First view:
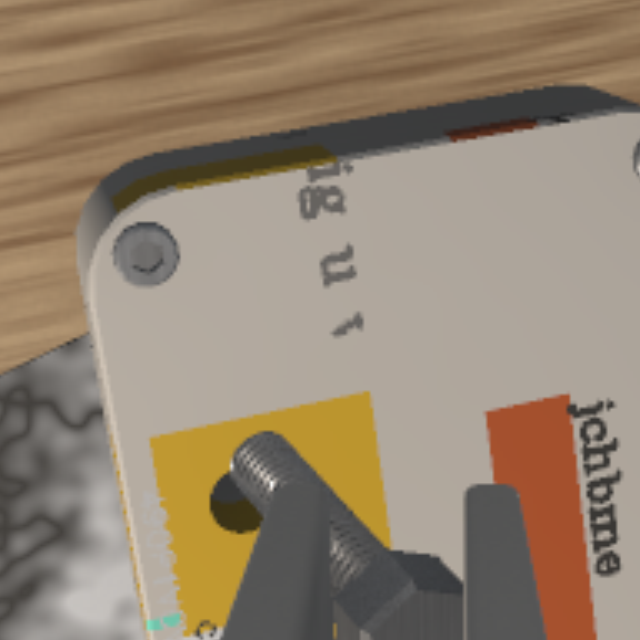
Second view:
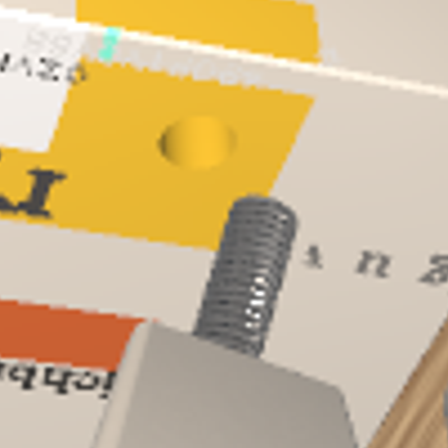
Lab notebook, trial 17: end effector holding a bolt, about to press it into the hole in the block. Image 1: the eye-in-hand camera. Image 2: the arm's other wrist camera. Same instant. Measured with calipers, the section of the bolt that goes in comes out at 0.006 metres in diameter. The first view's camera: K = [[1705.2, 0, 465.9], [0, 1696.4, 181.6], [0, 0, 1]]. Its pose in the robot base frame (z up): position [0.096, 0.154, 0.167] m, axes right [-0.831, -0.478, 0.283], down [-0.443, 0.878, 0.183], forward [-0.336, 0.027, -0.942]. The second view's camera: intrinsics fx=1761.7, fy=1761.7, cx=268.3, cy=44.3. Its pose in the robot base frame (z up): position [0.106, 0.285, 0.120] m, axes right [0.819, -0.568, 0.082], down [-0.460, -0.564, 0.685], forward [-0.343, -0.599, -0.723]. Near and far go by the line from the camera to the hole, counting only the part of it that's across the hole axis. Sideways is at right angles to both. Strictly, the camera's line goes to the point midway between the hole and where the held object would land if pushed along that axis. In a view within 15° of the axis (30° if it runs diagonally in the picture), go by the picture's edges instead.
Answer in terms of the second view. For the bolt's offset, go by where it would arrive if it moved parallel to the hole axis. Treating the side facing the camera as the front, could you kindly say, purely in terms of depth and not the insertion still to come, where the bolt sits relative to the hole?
Behind it

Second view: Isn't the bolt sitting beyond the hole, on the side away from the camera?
Yes

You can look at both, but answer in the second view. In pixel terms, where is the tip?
x=265, y=213

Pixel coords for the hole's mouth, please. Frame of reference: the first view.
x=244, y=500

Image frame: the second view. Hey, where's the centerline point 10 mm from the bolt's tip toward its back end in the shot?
x=234, y=317

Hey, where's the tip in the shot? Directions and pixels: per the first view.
x=258, y=458

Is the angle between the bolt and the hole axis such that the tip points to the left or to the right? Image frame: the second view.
right

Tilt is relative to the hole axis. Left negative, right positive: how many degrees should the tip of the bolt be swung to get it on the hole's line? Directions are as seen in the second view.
-19.1°

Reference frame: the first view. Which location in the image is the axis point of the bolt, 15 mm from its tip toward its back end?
x=338, y=549

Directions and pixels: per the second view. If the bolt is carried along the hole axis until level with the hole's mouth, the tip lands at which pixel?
x=259, y=163

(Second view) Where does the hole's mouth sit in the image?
x=197, y=143

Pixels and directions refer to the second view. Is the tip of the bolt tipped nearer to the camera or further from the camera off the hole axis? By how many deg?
8.7° nearer

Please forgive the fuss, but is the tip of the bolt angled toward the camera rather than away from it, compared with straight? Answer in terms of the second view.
Yes

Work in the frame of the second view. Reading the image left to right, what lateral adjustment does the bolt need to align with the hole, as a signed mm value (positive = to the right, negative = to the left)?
-5.1 mm

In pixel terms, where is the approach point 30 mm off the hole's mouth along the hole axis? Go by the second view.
x=219, y=444

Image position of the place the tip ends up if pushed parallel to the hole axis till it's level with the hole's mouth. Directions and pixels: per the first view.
x=248, y=438
